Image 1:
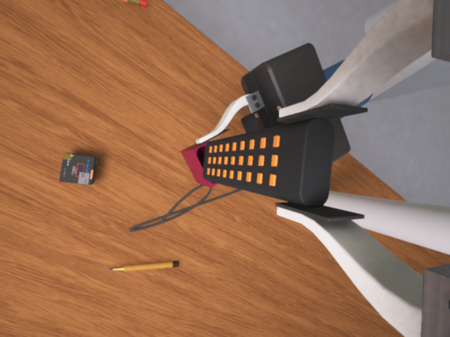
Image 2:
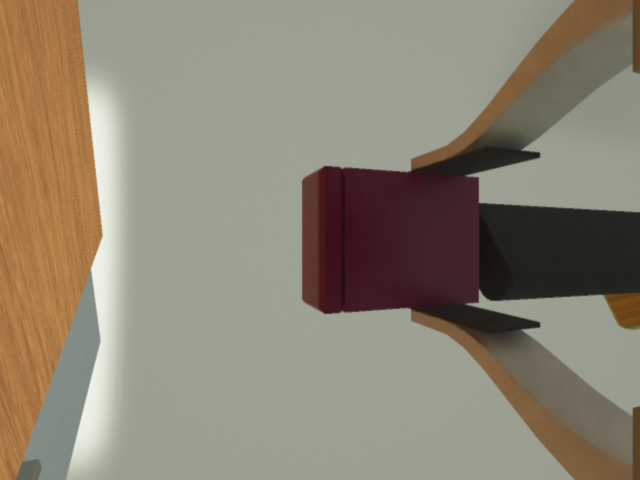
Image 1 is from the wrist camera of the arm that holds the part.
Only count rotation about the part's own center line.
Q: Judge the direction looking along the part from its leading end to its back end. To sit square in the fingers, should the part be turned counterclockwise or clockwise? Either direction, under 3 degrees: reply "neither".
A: Clockwise
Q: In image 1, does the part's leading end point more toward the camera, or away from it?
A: Away
